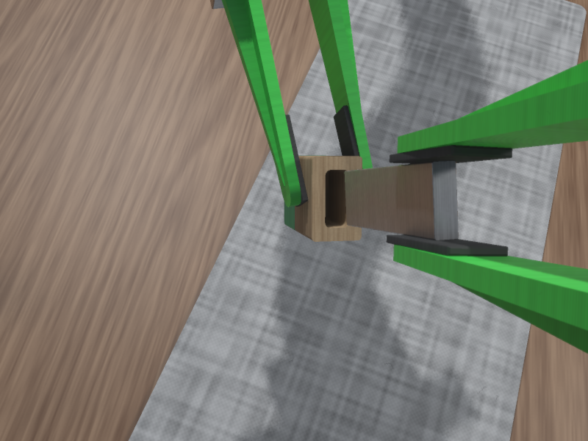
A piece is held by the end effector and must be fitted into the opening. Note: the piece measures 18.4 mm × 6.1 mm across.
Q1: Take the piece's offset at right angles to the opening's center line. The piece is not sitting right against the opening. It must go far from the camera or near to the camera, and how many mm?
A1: Far from the camera, by 1 mm.

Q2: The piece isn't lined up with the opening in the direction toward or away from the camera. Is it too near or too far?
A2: Too near

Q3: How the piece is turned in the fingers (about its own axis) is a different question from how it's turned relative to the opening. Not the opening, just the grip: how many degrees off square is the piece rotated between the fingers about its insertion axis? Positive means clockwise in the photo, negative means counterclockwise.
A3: -5°

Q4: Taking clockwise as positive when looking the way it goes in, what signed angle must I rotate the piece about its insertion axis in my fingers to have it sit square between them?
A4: 5°

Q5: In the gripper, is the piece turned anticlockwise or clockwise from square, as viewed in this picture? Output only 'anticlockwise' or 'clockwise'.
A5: anticlockwise

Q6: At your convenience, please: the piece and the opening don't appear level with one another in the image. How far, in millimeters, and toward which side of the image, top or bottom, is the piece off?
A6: Toward the top, 2 mm

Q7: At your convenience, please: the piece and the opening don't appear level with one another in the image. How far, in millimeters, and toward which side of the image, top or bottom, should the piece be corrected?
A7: Toward the bottom, 2 mm

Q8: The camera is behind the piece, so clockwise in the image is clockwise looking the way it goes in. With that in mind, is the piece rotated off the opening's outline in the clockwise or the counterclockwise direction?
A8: It's rotated off in the counterclockwise direction.

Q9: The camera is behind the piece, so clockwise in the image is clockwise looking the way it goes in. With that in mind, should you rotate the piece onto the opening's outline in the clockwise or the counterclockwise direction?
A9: Rotate it in the clockwise direction.

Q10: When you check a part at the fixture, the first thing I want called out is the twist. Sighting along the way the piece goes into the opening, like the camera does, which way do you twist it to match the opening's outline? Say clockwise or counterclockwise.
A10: clockwise

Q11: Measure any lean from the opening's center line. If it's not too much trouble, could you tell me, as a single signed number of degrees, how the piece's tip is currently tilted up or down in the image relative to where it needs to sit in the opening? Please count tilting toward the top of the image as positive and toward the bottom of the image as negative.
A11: -4°

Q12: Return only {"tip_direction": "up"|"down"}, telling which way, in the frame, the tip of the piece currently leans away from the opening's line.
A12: {"tip_direction": "down"}
